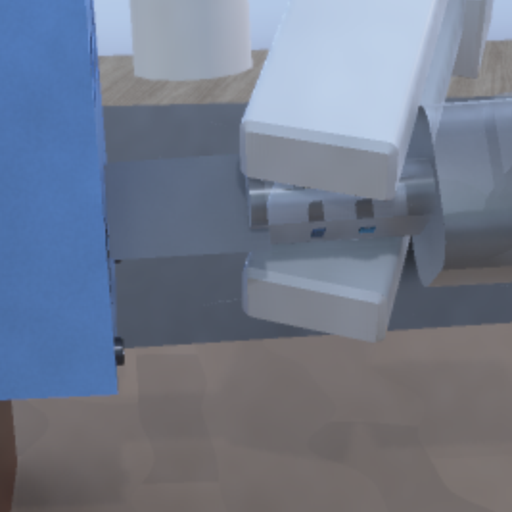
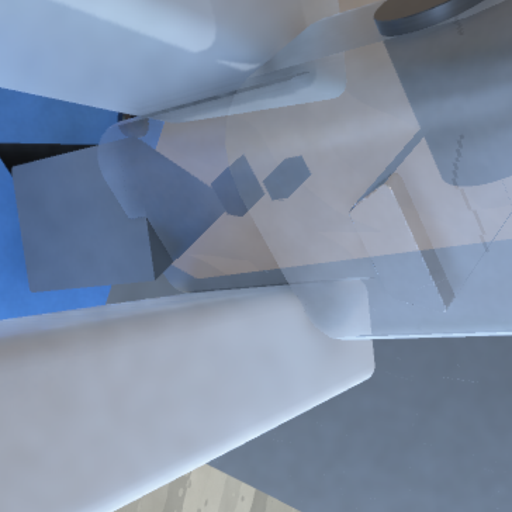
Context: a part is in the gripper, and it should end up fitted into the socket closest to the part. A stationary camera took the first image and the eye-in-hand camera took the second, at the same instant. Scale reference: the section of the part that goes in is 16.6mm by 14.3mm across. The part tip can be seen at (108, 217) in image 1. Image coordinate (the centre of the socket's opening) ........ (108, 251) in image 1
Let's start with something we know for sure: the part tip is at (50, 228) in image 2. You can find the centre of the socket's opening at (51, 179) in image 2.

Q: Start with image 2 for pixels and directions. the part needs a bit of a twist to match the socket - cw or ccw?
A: ccw
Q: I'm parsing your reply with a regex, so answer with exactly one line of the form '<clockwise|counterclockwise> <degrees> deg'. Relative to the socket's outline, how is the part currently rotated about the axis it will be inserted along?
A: clockwise 29 deg
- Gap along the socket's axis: 0.5 mm
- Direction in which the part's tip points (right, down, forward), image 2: [-0.78, 0.04, 0.63]
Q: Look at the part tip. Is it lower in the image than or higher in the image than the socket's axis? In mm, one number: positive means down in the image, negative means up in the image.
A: 6.3
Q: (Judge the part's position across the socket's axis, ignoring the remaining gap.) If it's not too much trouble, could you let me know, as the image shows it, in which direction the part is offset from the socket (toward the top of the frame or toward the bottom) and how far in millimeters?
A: Toward the bottom of the frame, 6.3 mm
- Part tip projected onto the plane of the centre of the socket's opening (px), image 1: (105, 218)
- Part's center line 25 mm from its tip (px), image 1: (258, 208)
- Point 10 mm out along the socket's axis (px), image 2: (96, 169)
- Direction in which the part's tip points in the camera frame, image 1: [-0.99, 0.08, 0.15]
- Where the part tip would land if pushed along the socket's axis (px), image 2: (48, 228)
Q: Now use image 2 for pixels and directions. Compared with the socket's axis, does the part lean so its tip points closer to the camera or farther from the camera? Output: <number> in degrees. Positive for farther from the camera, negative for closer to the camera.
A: 0
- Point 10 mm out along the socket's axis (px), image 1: (167, 248)
